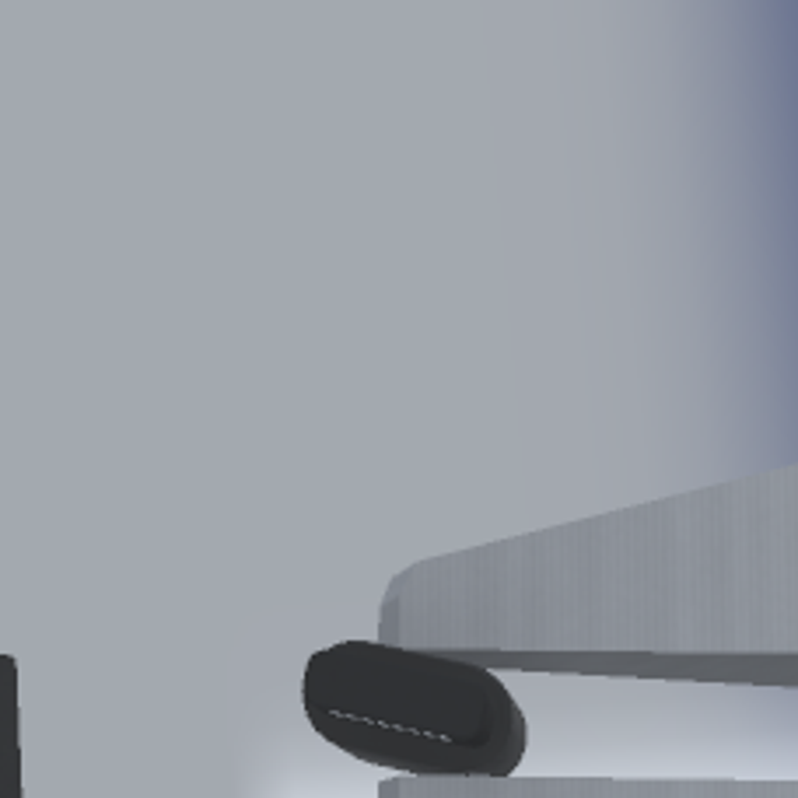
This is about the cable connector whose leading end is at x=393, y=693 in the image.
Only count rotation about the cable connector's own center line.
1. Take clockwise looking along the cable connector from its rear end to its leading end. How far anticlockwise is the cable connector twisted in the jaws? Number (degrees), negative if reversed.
+13

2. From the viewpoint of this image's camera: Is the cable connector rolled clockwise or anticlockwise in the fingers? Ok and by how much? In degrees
Clockwise, 13°
